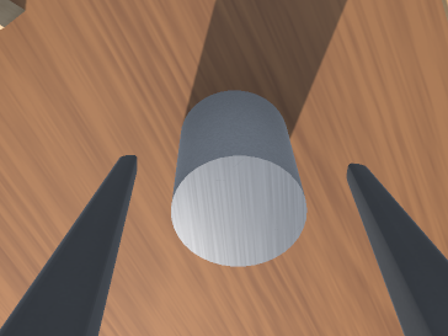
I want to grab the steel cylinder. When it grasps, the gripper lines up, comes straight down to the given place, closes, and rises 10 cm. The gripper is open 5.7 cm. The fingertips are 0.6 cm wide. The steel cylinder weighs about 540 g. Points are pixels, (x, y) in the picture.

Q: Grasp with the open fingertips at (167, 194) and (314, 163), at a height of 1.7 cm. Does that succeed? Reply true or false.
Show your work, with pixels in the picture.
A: Way in: clear.
The fingers overlap it by 3.1 cm from their tips.
Width at the pads: 4.1 cm
Once gripped, the pads press on it about 15° from head-on.
Weight: about 540 g
Center of mass: (235, 172), 0.8 cm horizontally from the middle of where it's gripped
The pads can hold that.
Answer: true
